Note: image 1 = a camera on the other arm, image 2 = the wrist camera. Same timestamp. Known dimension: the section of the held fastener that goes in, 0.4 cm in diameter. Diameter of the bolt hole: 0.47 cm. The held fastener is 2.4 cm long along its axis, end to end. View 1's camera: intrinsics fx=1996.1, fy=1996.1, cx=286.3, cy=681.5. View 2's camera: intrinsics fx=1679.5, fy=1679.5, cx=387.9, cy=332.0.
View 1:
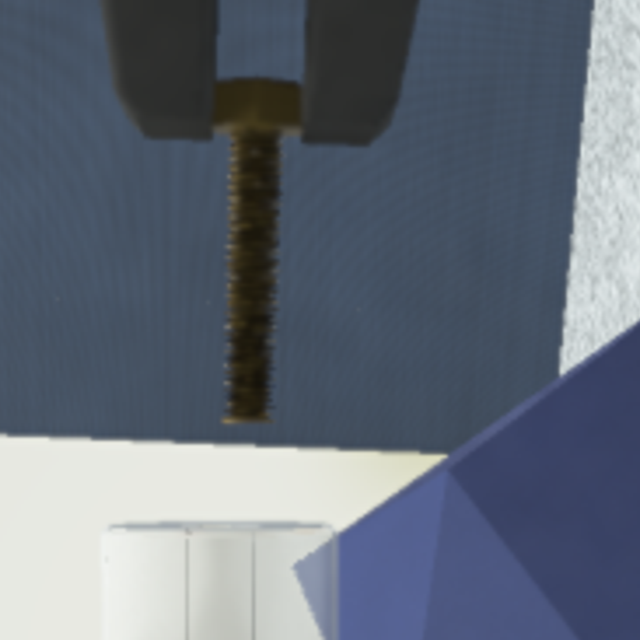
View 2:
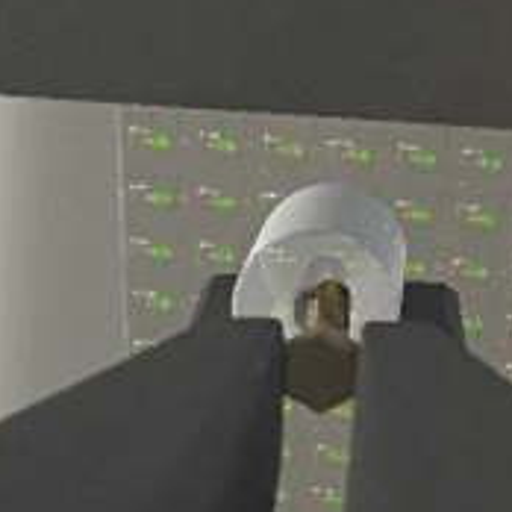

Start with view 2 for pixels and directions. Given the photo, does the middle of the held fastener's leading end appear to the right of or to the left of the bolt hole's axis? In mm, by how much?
right, 1 mm

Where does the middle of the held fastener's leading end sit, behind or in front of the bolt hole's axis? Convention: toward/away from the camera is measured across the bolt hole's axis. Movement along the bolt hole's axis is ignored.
in front

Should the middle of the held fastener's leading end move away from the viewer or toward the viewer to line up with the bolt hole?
away
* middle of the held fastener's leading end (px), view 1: (248,423)
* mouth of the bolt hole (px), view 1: (219,525)
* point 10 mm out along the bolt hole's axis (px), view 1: (218,381)
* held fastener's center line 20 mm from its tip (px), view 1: (257,136)
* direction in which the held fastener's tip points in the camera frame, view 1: [-0.03, 0.99, 0.12]
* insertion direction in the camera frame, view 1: [0.00, 0.99, 0.12]
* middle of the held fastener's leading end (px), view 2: (330,298)
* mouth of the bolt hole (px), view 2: (315,312)
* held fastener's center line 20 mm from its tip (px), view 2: (322,361)
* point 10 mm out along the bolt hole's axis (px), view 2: (306,341)
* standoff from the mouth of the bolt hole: 7 mm
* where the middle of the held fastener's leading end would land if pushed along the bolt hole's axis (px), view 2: (336,279)
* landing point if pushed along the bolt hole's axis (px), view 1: (249,523)

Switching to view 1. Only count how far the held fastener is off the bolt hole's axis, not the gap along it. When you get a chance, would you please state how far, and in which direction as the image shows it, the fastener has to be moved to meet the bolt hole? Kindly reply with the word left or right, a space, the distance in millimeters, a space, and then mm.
left 2 mm

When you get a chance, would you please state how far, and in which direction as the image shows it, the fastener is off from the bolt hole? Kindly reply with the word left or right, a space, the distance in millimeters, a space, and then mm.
right 2 mm

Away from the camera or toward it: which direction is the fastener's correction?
Toward the camera.

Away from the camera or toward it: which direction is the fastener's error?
Away from the camera.
